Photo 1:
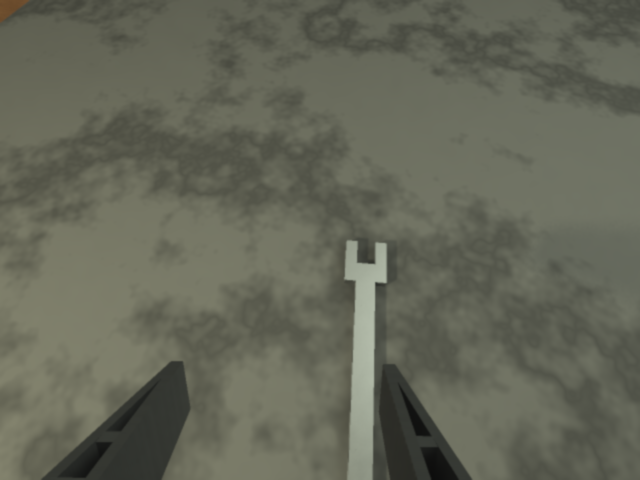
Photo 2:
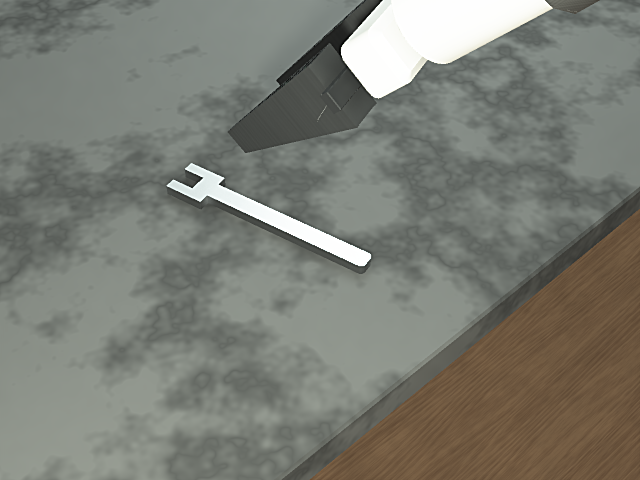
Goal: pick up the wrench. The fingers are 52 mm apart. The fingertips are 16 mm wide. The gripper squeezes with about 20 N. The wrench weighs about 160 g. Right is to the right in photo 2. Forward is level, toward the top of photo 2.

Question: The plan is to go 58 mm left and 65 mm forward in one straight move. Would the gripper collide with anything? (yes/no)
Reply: no
